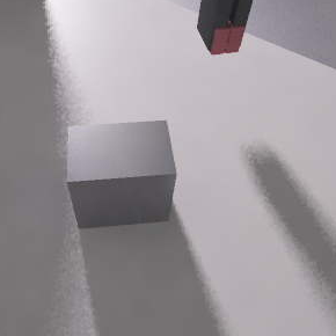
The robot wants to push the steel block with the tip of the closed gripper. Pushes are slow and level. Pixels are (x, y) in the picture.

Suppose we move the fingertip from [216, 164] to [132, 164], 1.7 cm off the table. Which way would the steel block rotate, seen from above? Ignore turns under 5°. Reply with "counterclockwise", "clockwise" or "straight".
counterclockwise
